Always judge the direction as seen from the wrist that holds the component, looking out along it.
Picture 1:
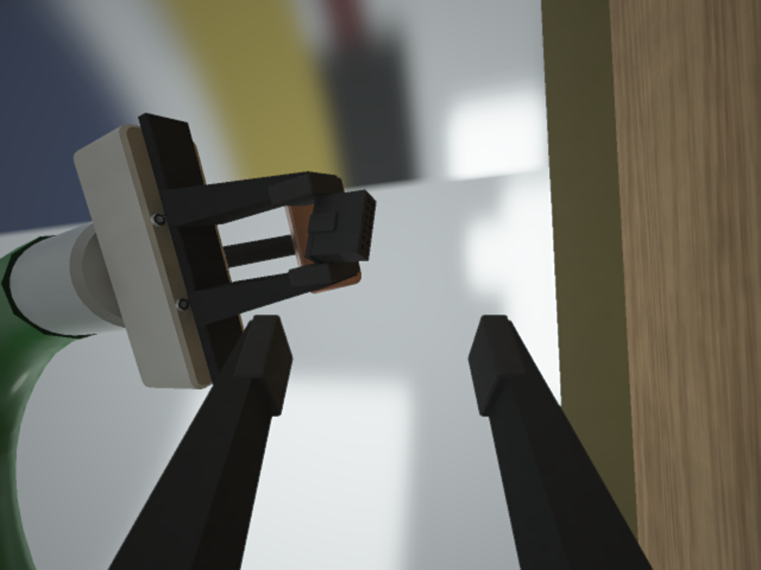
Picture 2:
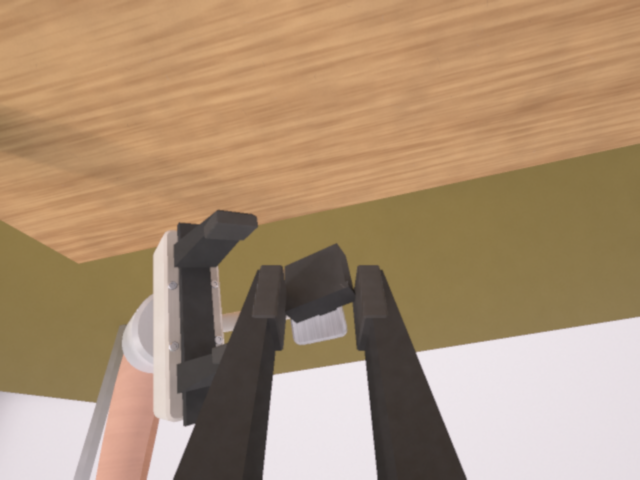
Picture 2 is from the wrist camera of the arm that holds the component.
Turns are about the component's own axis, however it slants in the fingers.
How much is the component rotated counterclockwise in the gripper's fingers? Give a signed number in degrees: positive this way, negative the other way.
28
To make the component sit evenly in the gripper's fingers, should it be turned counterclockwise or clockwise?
Clockwise
